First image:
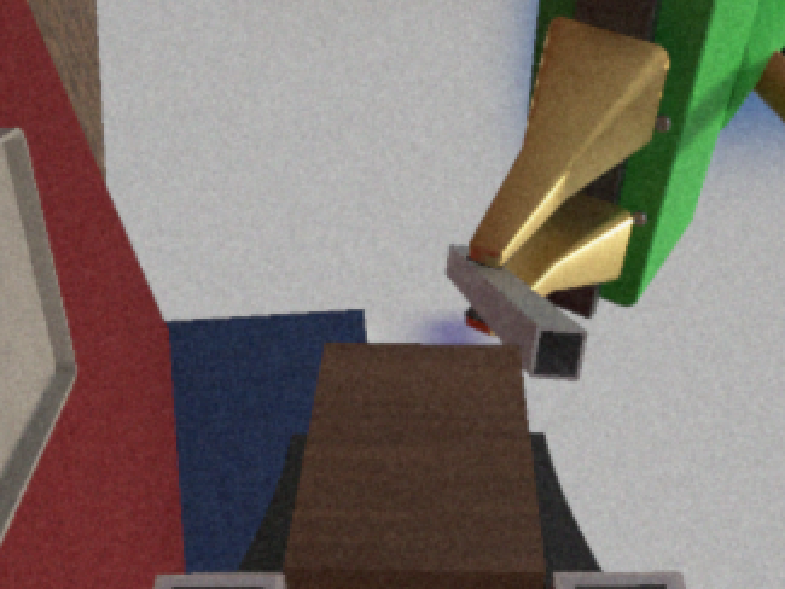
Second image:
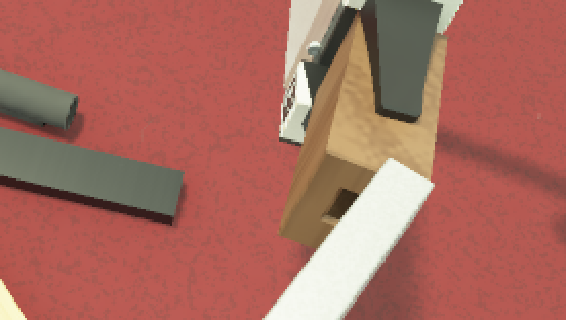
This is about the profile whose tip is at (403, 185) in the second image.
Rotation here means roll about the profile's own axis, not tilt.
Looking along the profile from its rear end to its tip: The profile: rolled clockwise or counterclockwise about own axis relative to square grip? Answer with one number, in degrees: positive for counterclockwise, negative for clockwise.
11

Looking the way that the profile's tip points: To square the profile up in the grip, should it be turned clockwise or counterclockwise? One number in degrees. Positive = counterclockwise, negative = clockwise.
-11

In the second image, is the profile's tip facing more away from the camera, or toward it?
Away

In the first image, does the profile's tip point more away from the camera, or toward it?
Toward

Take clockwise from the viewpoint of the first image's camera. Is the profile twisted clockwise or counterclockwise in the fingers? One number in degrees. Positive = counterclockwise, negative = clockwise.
-11

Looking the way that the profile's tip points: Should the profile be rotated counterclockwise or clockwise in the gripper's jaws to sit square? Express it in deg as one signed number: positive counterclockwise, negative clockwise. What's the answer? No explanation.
-11
